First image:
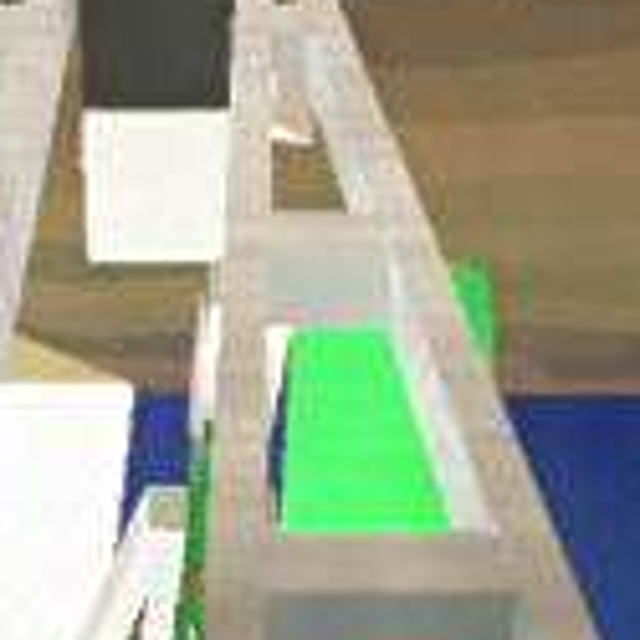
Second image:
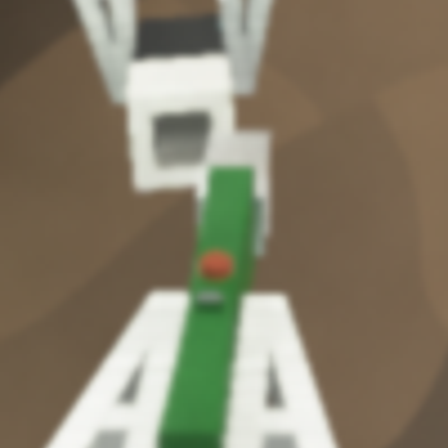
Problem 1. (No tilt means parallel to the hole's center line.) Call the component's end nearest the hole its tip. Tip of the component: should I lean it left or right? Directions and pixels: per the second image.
Left.
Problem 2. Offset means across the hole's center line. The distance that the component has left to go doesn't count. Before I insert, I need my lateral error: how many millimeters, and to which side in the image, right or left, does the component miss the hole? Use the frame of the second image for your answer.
8 mm, right
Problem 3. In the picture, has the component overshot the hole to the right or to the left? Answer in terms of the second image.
It has overshot to the right.
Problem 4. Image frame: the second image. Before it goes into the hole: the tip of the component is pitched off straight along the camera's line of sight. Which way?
Toward the lens
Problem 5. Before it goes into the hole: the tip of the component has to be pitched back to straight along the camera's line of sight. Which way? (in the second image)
Away from the lens
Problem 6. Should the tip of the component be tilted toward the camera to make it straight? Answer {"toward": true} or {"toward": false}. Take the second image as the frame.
{"toward": false}
